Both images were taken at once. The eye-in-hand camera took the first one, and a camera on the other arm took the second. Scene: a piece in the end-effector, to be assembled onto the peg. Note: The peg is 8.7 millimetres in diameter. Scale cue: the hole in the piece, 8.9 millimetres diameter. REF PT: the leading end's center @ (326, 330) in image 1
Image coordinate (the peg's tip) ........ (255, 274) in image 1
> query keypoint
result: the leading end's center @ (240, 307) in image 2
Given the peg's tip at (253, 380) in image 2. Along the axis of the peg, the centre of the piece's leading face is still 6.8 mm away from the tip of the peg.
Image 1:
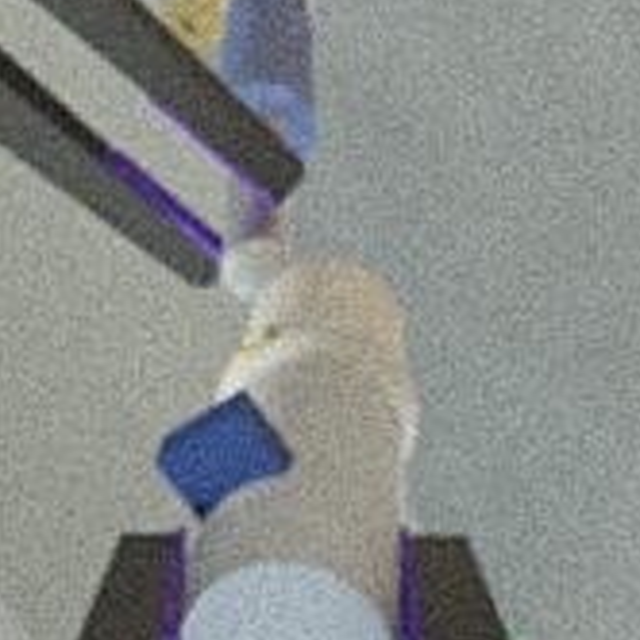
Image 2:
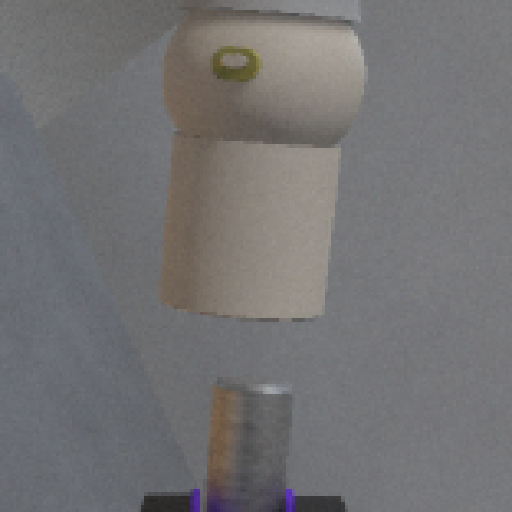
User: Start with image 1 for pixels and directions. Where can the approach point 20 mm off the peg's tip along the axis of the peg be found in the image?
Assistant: (251, 336)
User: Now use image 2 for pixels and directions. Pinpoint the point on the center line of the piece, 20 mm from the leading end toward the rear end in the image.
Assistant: (258, 125)
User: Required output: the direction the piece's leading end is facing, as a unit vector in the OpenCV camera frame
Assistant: [-0.08, 0.97, 0.22]
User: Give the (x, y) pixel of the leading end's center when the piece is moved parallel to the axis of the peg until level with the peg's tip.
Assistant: (235, 368)
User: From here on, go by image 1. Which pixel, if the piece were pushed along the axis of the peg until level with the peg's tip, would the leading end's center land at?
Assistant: (325, 309)
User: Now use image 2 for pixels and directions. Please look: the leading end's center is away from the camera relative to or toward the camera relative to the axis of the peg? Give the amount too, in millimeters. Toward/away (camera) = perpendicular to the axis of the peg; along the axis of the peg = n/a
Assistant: 9.7 mm away
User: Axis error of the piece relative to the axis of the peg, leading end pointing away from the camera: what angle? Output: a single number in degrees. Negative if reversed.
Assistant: 3
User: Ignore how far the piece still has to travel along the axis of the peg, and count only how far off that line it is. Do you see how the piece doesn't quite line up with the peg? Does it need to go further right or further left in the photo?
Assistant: It needs to go further right.
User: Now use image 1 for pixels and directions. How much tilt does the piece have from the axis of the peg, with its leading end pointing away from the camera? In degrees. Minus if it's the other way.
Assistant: 1
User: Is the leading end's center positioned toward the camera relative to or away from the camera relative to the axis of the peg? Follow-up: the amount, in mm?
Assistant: 4.7 mm away
